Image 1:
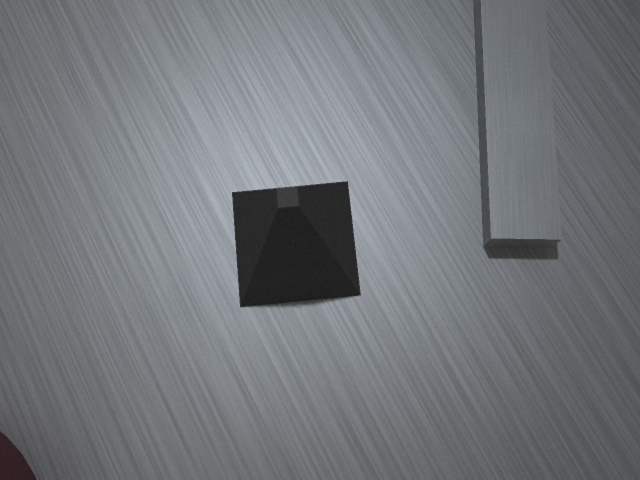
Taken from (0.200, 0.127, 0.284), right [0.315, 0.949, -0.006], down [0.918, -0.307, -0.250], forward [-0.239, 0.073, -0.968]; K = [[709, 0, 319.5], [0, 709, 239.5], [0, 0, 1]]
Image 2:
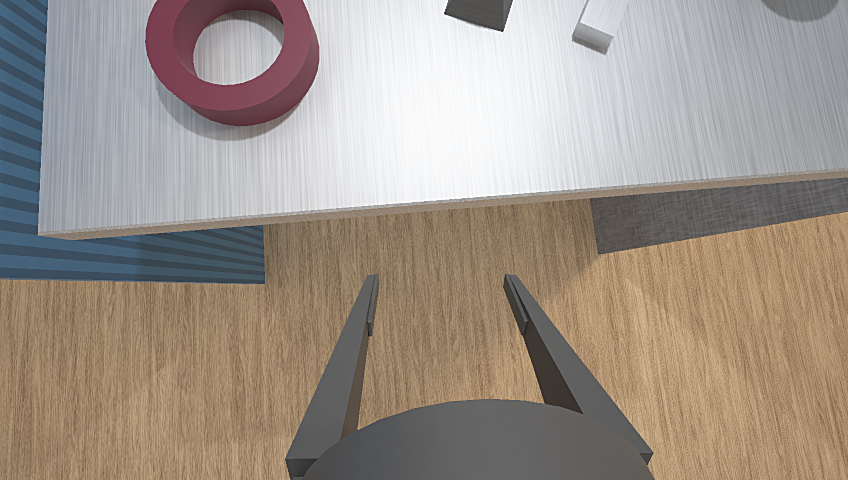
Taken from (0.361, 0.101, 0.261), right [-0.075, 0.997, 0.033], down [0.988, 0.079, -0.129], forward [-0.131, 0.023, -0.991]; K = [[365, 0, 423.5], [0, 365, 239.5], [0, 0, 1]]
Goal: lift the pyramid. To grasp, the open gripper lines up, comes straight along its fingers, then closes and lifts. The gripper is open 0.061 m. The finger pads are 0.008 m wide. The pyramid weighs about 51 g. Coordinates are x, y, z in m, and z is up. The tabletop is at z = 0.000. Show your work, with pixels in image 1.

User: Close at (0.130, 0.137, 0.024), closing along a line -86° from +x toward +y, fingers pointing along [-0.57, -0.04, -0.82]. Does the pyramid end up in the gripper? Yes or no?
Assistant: Open fingertips: (215, 263) and (364, 203)
Their height above the table: 0.024 m
Way in: clear.
The fingers overlap it by 0.022 m from their tips.
Width at the pads: 0.035 m
Once gripped, the pads press on it about 25° from head-on.
Weight: about 51 g
Center of mass: (293, 231)
The pads can hold that.
Answer: Yes
